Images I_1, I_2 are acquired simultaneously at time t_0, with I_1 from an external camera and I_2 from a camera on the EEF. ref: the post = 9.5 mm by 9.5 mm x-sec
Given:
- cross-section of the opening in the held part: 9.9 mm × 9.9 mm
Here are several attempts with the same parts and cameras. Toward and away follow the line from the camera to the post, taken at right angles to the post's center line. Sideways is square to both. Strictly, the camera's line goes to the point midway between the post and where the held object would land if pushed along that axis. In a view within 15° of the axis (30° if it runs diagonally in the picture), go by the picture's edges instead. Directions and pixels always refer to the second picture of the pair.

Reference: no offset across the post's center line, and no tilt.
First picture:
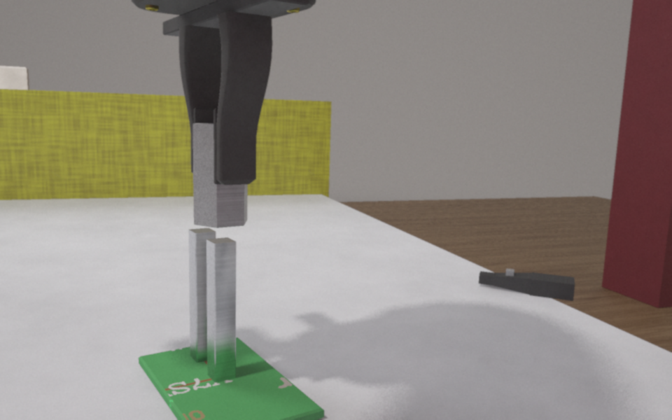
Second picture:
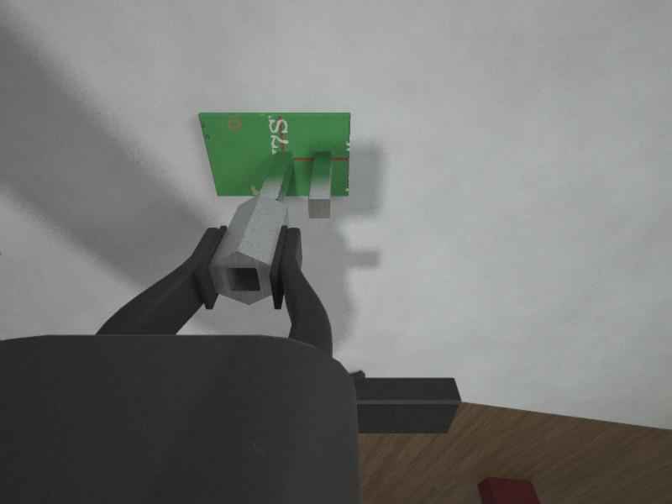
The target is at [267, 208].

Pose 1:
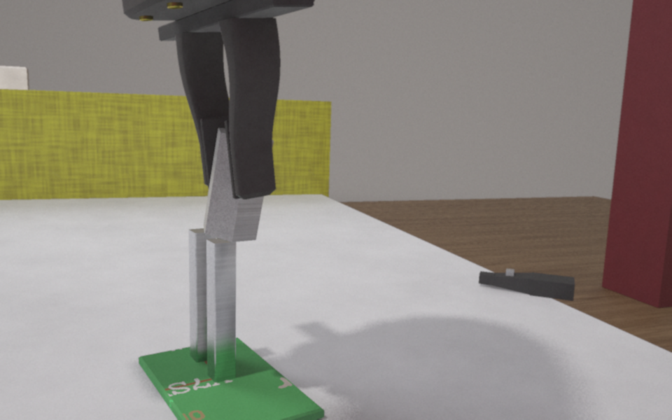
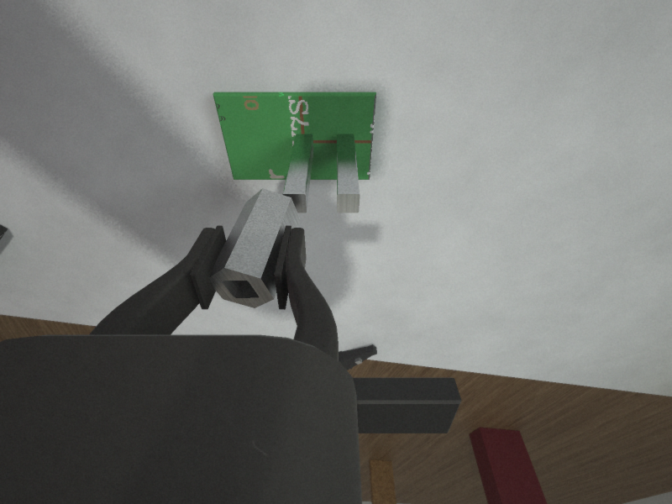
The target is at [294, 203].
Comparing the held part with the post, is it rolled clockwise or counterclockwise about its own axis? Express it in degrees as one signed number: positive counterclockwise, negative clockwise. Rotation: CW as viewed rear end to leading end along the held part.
13

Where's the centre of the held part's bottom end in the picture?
[273, 210]

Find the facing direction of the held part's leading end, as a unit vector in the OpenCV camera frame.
[0.15, -0.75, 0.65]

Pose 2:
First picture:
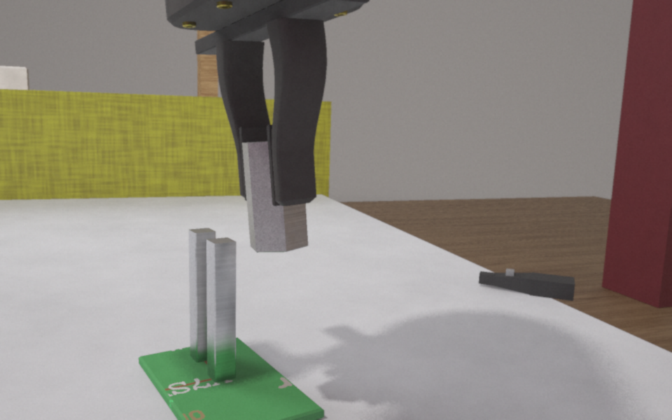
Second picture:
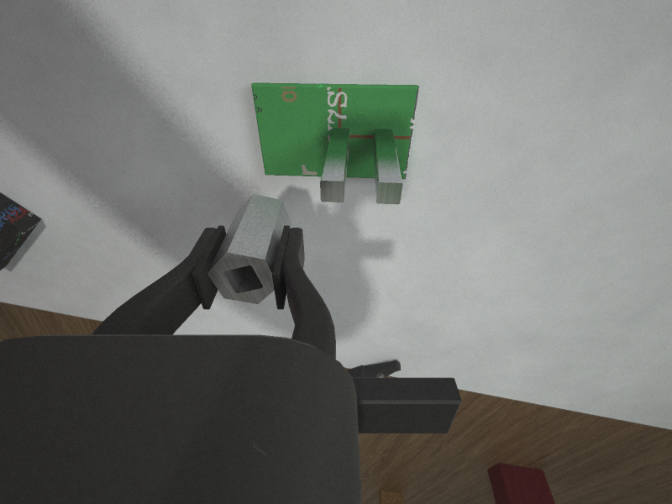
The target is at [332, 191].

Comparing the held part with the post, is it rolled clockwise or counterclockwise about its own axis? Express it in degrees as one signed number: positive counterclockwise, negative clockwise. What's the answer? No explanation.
16

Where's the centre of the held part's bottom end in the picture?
[265, 217]

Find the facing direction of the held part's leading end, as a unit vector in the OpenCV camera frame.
[0.00, -0.59, 0.81]

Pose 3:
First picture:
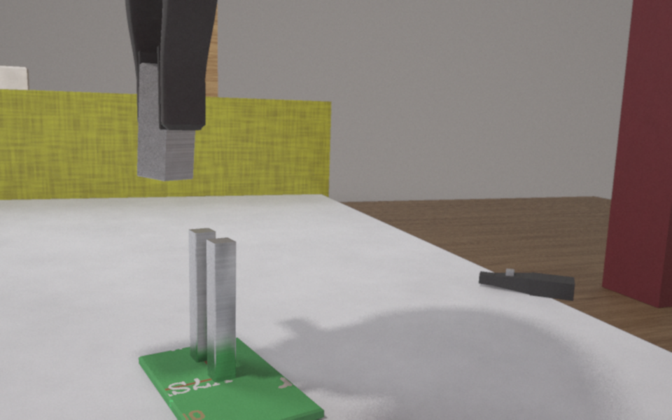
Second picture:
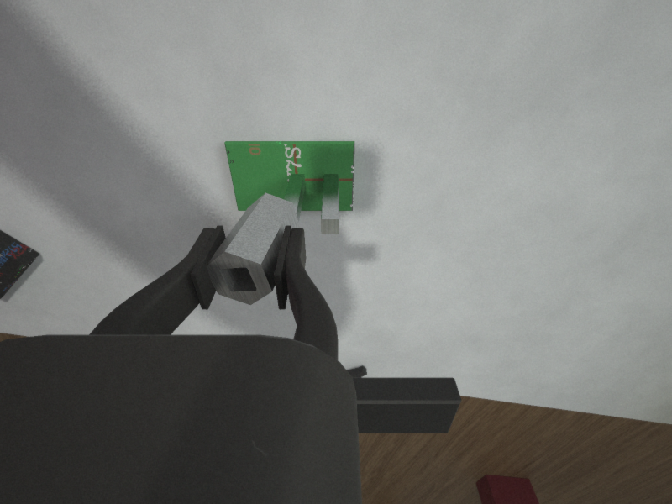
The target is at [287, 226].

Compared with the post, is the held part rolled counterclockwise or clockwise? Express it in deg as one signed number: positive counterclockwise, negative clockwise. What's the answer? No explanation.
11

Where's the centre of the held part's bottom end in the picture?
[274, 217]

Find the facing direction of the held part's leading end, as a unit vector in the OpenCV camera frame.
[0.14, -0.59, 0.79]
